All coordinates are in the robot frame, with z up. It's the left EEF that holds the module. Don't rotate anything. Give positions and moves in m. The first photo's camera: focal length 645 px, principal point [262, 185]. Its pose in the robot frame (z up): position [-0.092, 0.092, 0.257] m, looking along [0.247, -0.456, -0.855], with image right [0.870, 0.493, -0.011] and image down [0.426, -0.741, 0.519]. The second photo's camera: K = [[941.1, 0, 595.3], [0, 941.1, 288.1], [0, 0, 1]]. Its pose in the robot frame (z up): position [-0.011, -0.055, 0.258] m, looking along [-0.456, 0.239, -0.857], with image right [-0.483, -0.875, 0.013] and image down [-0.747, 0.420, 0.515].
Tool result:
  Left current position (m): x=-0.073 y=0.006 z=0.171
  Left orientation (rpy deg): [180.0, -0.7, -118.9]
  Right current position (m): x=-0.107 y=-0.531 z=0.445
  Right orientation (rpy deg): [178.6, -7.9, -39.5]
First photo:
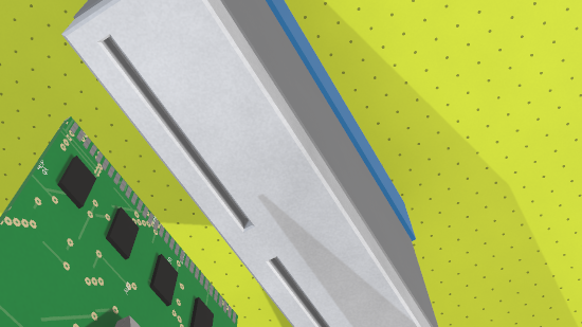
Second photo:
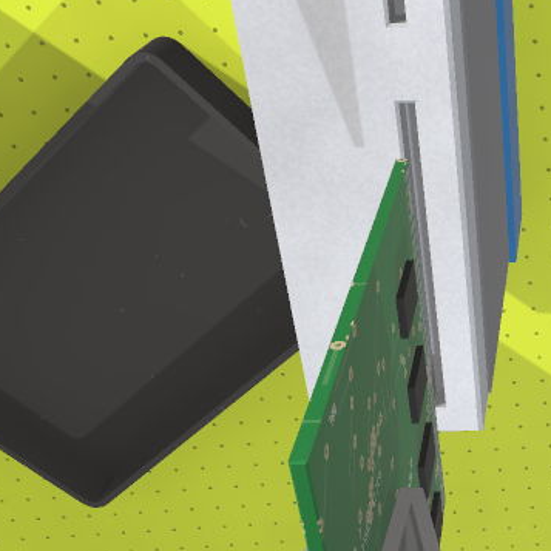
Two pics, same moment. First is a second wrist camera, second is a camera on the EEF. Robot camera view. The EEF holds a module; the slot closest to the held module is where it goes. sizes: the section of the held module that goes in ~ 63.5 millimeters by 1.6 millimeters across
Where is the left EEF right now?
x=-0.073 y=0.006 z=0.171

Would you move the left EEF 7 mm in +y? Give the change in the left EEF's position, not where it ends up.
x=0.000 y=0.007 z=0.000

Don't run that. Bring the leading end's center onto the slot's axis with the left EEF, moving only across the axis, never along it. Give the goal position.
x=-0.074 y=0.012 z=0.171
